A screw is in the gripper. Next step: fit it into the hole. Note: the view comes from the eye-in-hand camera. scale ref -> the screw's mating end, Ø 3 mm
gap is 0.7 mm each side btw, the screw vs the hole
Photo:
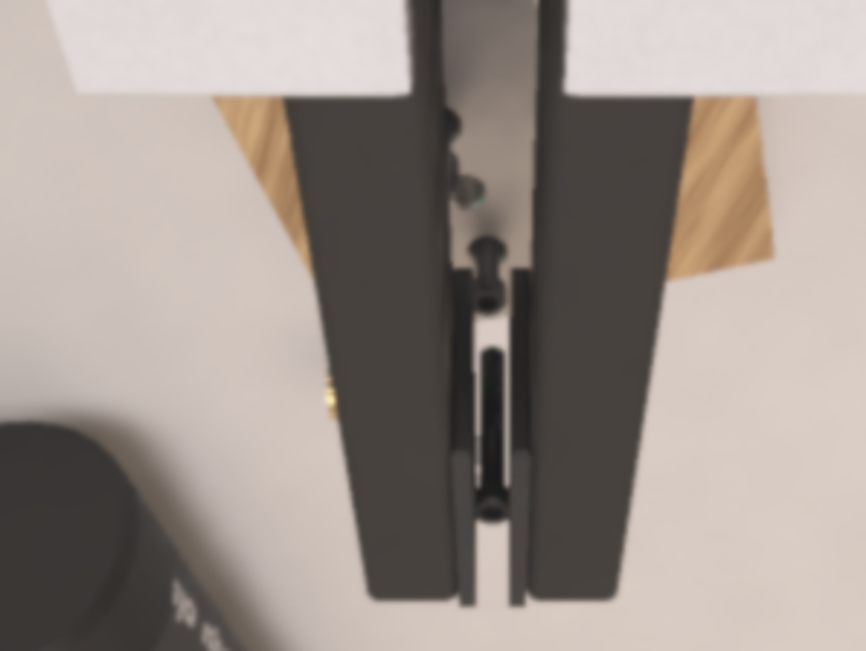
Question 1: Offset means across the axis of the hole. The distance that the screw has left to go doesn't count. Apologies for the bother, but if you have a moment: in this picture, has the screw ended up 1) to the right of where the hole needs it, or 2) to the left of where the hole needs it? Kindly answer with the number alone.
1
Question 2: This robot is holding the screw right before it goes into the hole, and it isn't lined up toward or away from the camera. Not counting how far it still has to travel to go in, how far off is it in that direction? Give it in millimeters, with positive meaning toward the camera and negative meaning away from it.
-2.9 mm
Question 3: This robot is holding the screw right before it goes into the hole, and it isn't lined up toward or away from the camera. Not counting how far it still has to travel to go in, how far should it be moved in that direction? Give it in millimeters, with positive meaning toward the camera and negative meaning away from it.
+2.9 mm
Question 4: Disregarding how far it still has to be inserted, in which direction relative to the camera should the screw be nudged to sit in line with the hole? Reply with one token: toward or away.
toward
